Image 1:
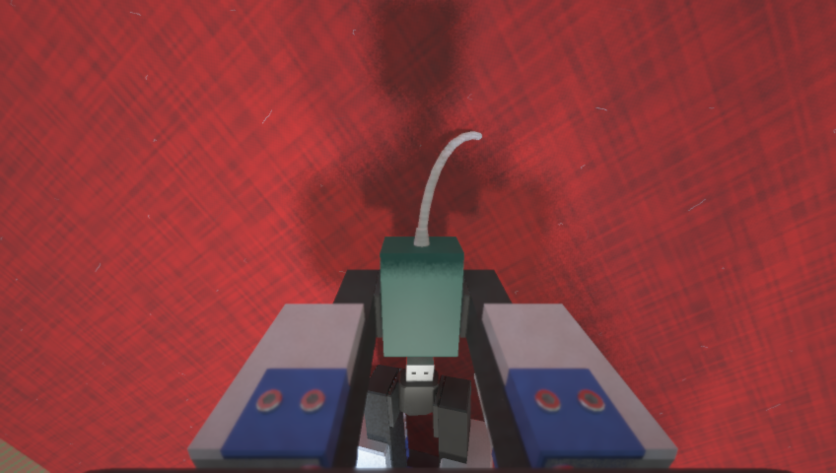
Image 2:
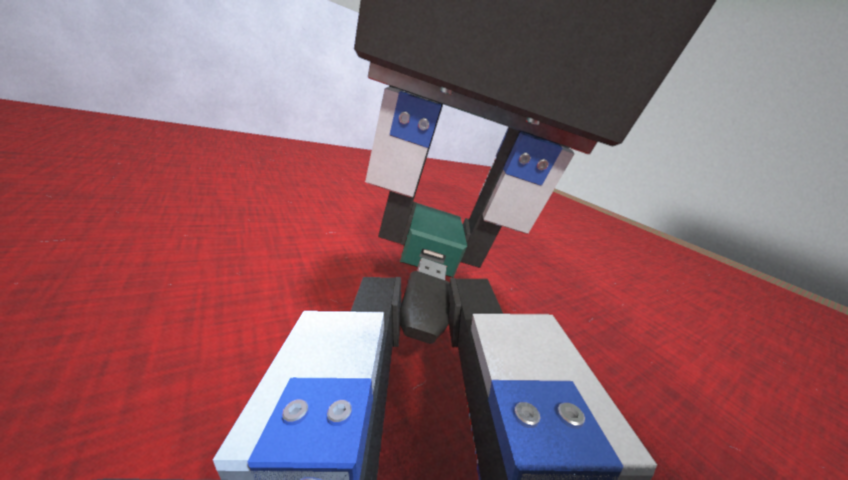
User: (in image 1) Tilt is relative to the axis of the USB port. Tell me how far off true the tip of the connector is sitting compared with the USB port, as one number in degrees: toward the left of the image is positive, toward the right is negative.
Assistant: -2°

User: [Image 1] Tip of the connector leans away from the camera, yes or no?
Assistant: No

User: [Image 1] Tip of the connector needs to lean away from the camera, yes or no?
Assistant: Yes

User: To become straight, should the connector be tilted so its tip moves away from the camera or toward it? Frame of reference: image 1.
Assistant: It should be tilted so its tip moves away from the camera.
